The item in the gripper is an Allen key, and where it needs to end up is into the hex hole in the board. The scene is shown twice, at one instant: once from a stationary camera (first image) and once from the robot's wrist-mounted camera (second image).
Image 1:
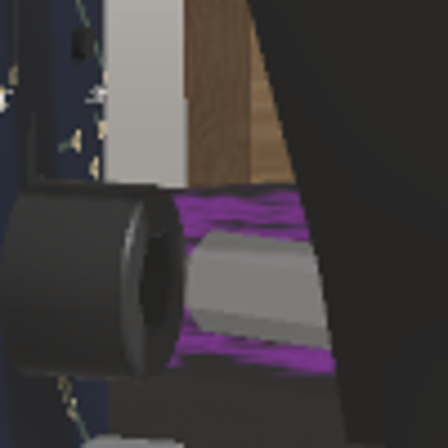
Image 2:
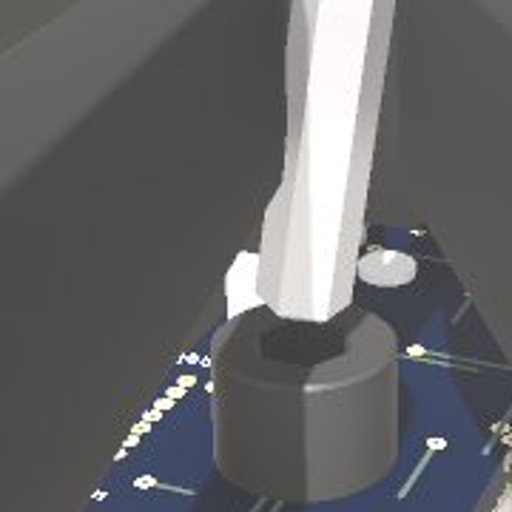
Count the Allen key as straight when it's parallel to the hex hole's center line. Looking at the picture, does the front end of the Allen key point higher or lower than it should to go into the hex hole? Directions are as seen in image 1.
higher
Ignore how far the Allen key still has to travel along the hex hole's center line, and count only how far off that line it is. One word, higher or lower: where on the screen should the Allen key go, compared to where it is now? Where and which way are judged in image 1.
lower
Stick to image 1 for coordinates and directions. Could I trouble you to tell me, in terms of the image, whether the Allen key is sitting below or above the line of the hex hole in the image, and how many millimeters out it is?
Above, 0.7 mm
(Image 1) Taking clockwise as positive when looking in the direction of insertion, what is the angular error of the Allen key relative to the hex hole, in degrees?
-23°
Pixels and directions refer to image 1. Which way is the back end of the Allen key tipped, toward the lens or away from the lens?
Toward the lens
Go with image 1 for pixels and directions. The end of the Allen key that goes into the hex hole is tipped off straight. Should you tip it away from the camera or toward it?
toward
